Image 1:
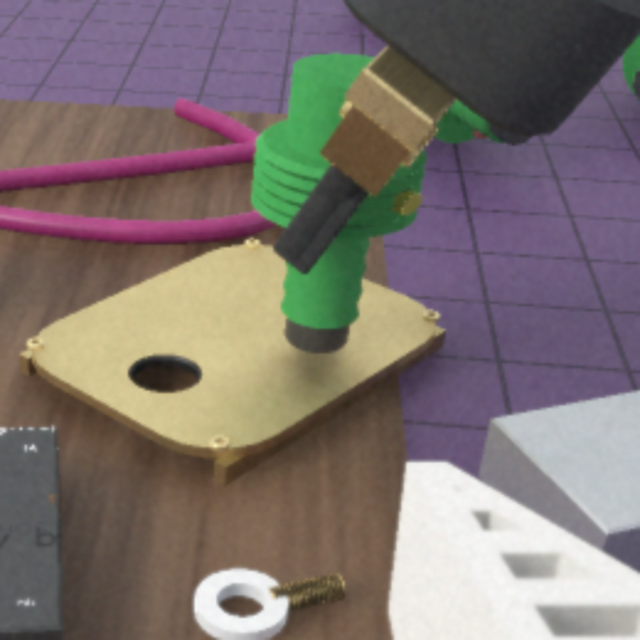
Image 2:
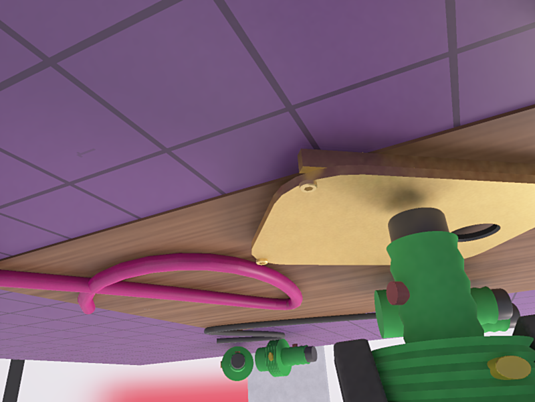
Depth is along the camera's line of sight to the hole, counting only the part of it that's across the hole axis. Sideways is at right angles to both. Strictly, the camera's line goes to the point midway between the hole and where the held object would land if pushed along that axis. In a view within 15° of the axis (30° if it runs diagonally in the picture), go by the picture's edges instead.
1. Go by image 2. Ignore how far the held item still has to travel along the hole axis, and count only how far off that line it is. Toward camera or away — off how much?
32.9 mm toward the camera.

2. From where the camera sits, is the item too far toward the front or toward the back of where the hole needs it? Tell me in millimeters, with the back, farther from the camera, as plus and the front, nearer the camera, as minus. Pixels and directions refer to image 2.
-32.9 mm

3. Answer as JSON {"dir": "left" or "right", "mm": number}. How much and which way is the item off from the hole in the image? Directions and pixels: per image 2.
{"dir": "left", "mm": 13.7}

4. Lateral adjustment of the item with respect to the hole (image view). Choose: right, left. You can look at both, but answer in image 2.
Right
